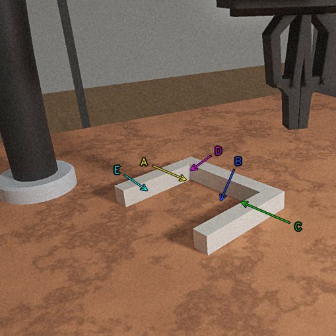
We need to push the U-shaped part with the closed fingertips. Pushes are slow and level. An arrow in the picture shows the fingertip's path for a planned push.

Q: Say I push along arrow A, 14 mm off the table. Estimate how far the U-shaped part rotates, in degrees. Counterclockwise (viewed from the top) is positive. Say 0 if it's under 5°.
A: 0
